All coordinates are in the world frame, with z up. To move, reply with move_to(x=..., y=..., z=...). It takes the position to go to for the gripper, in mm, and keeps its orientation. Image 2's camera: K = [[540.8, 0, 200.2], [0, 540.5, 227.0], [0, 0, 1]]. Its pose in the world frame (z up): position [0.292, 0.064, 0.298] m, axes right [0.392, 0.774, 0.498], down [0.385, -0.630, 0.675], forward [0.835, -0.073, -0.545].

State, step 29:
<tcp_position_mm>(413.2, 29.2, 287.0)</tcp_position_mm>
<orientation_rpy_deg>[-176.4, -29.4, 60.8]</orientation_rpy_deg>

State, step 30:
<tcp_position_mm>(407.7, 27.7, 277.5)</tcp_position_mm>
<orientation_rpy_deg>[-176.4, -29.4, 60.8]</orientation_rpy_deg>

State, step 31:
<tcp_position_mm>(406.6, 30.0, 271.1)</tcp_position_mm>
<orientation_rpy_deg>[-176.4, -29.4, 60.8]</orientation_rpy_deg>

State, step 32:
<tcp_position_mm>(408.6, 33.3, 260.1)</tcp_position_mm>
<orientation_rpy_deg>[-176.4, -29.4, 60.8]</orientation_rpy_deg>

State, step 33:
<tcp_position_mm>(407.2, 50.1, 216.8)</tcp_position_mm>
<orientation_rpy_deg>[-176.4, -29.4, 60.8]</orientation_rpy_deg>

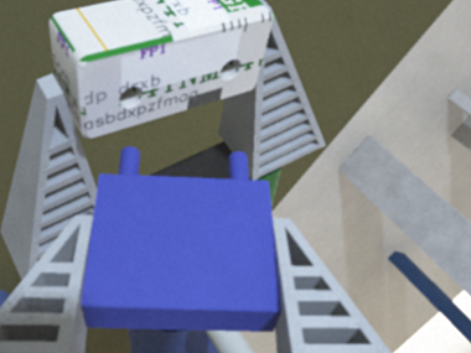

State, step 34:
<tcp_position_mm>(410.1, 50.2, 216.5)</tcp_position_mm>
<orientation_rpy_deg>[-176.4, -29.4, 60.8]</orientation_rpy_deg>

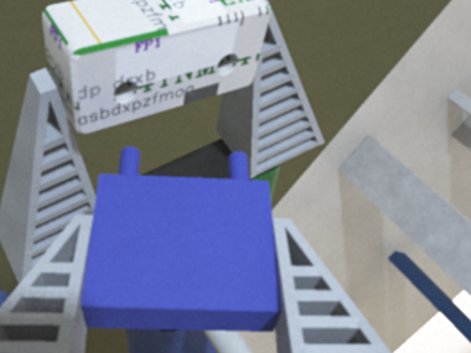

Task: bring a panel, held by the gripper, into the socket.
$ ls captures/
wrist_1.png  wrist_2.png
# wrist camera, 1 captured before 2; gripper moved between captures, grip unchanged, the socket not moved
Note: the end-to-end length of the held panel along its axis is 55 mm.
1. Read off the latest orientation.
[-176.4, -29.4, 60.8]
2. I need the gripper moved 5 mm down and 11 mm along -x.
move_to(x=399.1, y=50.2, z=211.5)
